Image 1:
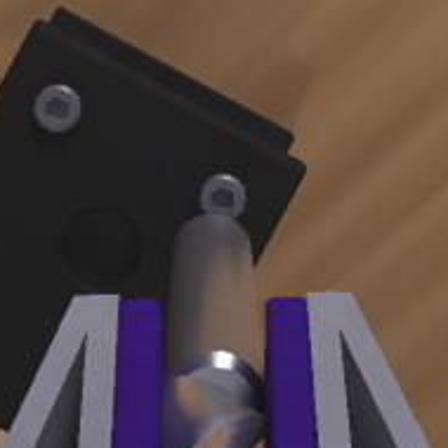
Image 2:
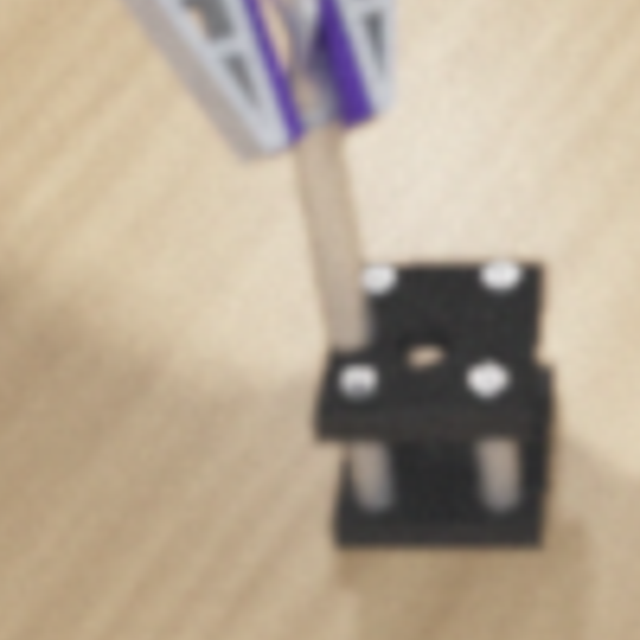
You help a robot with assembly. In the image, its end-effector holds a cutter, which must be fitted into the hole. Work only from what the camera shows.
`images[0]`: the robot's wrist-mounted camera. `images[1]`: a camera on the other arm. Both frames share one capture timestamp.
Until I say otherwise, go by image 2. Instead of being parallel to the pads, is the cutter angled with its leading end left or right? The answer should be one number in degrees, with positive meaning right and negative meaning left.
0

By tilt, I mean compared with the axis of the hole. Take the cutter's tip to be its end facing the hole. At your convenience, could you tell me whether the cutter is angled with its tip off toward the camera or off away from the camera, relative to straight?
Toward

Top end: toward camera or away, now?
away

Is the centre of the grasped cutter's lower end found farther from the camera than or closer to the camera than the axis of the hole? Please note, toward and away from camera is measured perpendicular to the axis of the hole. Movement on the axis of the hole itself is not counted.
Closer

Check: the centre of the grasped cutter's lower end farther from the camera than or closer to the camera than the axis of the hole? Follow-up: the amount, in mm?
4 mm closer

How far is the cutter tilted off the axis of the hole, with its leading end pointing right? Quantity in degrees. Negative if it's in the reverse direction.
1

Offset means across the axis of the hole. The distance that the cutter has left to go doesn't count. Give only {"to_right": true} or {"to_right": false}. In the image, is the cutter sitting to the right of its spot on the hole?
{"to_right": false}

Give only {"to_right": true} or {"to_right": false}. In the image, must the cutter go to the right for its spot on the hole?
{"to_right": true}
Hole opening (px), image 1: (100, 249)
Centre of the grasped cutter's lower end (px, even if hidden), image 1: (212, 250)
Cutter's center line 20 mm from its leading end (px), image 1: (213, 334)
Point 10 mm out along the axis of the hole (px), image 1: (91, 278)
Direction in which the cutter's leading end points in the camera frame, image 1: [0.00, -0.05, 1.00]
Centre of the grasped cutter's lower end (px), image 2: (350, 337)
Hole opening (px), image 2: (422, 341)
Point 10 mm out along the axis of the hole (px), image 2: (414, 278)
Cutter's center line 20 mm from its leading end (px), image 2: (327, 201)
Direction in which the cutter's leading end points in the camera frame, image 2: [0.11, 0.84, 0.54]
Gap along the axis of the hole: 5 mm
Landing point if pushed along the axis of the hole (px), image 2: (356, 370)
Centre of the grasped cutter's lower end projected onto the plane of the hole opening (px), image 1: (211, 236)

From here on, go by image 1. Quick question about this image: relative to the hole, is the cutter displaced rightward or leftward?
It's displaced rightward.
